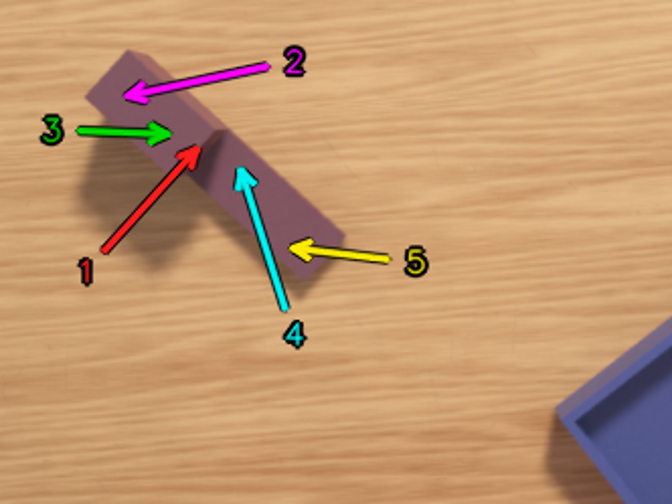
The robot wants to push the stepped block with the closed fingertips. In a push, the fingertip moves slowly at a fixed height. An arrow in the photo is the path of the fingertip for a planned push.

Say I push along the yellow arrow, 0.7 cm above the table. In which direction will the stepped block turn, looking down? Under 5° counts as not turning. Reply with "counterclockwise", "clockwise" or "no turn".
clockwise
